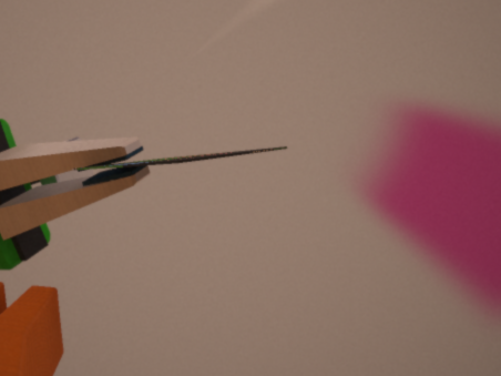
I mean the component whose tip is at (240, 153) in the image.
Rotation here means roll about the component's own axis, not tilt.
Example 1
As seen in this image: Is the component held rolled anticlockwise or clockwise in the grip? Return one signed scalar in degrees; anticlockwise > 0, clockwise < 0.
-16
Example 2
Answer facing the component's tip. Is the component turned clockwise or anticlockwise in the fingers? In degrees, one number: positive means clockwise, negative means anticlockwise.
16
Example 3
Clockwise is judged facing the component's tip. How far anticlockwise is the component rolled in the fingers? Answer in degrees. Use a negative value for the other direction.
-16
